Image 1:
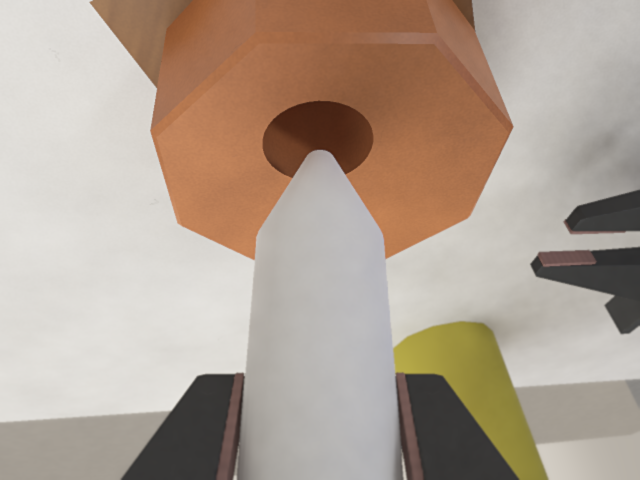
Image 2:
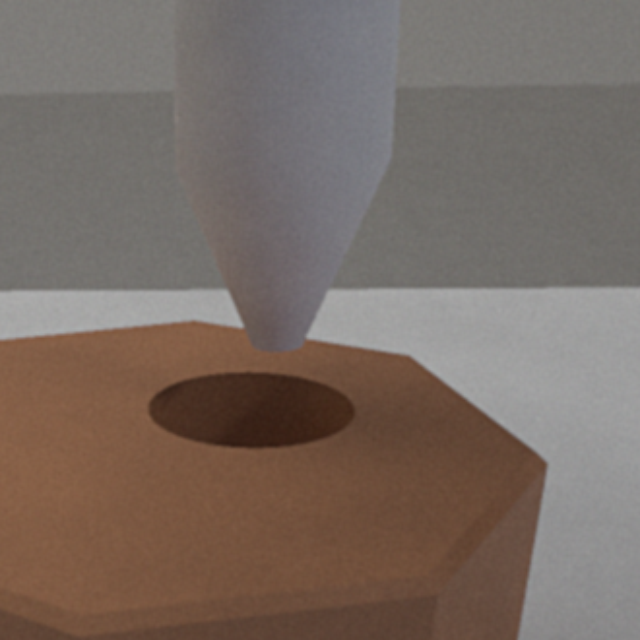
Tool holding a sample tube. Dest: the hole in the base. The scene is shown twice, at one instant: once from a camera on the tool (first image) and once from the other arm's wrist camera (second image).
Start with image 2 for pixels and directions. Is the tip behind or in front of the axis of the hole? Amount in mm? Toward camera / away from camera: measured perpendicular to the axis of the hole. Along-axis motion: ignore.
Behind, 1.5 mm
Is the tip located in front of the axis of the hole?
No
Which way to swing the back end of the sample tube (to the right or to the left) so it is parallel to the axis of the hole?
Right
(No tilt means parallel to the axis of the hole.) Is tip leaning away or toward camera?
toward
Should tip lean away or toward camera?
away
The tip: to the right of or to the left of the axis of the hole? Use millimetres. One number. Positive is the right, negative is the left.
3.3
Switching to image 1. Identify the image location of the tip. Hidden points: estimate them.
[320, 159]
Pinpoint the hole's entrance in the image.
[318, 144]
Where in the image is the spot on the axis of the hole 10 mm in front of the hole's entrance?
[320, 173]
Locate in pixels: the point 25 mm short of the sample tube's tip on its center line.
[320, 244]
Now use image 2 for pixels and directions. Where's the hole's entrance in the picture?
[249, 407]
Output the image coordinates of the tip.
[277, 345]
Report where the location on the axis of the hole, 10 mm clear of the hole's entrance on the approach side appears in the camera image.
[252, 340]
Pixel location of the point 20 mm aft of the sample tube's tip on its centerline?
[280, 199]
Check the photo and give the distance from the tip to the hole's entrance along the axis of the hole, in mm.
8.9 mm
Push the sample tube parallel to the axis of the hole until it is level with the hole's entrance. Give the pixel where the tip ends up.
[273, 404]
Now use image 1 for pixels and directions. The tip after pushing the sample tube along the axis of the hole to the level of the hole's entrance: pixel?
[317, 134]
